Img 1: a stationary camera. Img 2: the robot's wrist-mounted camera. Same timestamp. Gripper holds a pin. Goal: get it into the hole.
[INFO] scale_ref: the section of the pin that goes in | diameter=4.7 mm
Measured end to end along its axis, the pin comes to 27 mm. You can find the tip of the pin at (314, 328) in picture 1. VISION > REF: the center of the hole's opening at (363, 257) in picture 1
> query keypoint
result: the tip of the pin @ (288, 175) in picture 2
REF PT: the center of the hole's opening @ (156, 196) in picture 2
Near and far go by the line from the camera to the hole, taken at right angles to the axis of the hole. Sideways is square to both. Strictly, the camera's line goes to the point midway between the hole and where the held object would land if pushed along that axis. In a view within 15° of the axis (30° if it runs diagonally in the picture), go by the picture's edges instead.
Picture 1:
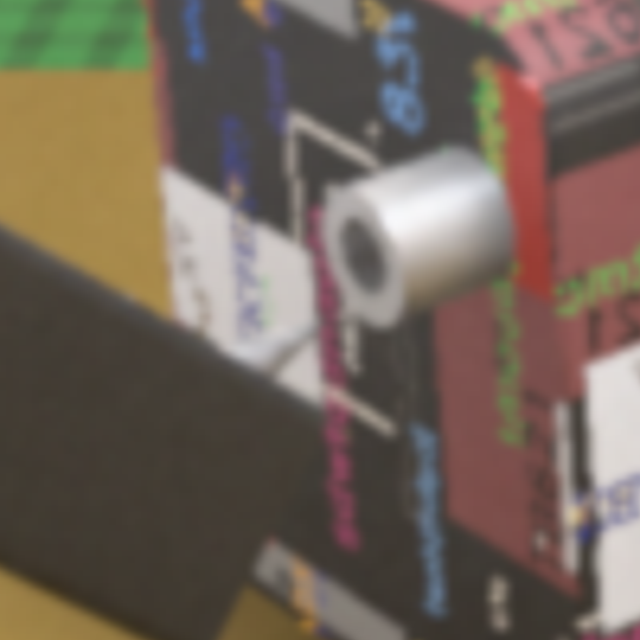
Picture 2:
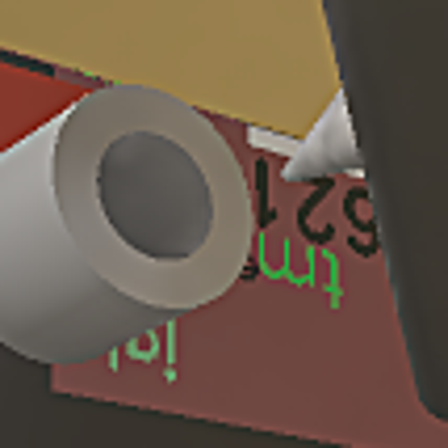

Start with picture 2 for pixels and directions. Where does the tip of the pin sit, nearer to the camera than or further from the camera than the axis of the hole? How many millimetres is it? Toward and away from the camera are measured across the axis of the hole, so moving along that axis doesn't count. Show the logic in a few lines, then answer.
Picture 2: tip at (288, 175), hole at (156, 196)
Picture 1: tip at (314, 328), hole at (363, 257)
Let g be the gap along the axis, d the offset away from picture 2's camera, and s the offset downward in picture 2
s ≈ 2.1 mm
In picture 2 it looks 5.7 mm out along the axis: 0.62 g + 0.79 d - 0.01 s = 5.7
In picture 1 it looks 5.1 mm out along the axis: 0.88 g - 0.06 d + 0.47 s = 5.1
Solving: g = 4.9 mm, d = 3.4 mm
Answer: Further, 3.4 mm

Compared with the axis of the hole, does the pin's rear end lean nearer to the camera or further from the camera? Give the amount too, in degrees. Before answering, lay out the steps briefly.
If it were straight, the pin would be seen about 41° from end-on
It's seen about 49° from end-on
Its rear end leans 49 - 41 = 8° further from the camera, so its tip points nearer to the camera
Answer: Further, 8 degrees

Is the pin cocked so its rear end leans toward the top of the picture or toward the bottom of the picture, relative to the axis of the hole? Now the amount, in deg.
Up, 2 degrees
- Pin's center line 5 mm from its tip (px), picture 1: (263, 357)
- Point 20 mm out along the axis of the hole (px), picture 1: (133, 343)
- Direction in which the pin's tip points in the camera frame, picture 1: [0.71, -0.32, 0.62]
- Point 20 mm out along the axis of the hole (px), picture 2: (423, 39)
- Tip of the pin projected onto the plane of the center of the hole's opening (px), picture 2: (228, 208)
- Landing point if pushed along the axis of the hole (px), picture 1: (369, 307)

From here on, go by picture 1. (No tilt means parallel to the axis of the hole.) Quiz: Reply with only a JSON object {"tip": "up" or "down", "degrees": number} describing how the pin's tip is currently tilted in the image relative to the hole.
{"tip": "up", "degrees": 7}

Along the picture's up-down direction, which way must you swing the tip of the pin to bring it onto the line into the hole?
Downward

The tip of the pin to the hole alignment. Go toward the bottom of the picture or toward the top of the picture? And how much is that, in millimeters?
Up, 3.6 mm
